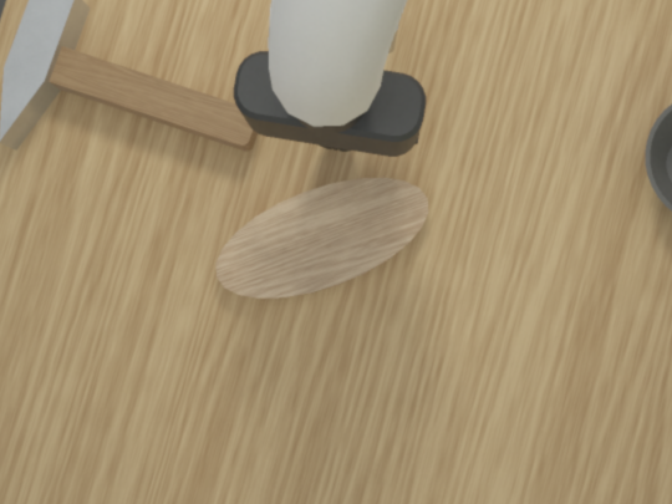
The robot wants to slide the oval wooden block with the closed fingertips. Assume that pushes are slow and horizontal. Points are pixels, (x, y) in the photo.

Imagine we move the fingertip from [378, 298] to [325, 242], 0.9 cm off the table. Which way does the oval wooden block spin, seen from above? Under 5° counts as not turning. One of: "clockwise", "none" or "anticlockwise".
none
